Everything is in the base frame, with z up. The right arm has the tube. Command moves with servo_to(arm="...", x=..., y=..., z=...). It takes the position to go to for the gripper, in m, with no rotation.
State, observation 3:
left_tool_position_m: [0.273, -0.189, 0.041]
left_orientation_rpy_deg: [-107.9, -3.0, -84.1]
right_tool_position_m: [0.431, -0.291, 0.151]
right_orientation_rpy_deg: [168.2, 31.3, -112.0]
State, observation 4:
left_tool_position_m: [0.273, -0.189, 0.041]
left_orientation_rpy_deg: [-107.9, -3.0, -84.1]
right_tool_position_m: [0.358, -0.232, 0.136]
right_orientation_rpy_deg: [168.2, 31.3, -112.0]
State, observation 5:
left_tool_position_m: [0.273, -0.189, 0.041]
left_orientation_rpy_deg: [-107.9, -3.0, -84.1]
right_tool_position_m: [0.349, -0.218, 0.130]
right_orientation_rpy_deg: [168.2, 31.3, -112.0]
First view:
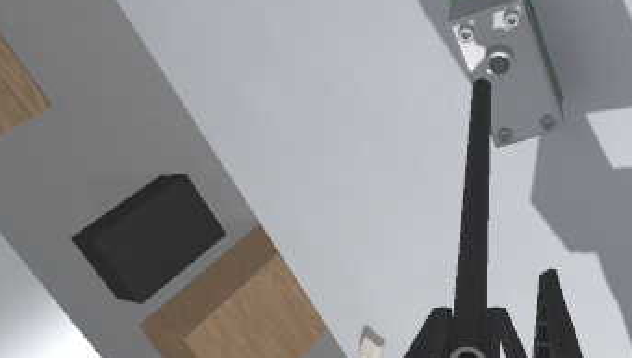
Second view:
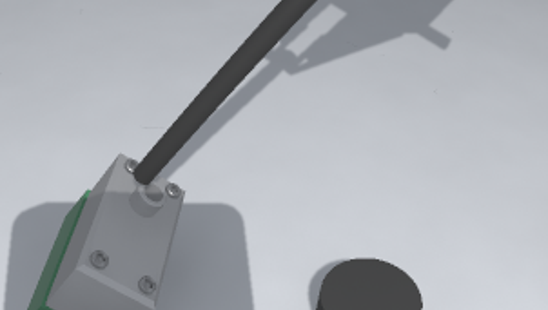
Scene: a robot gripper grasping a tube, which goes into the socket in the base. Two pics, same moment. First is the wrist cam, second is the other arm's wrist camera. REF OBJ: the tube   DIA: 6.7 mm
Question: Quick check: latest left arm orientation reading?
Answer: [-107.9, -3.0, -84.1]
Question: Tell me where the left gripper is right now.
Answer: [0.273, -0.189, 0.041]
